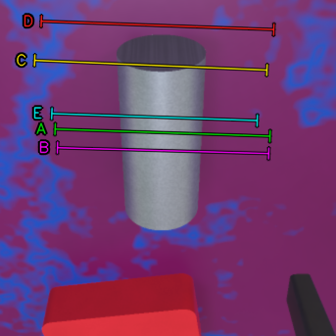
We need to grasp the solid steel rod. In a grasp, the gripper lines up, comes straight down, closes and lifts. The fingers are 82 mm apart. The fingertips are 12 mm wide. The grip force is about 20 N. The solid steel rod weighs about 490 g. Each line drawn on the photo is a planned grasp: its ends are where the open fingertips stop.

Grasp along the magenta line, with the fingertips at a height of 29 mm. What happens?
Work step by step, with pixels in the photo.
Open fingertips: (57, 147) and (268, 153)
Way in: clear.
The fingers overlap it by 4 mm from their tips.
They meet a corner or a slope.
That's too steep for friction to hold.
Answer: It slips out of the fingers as they lift.
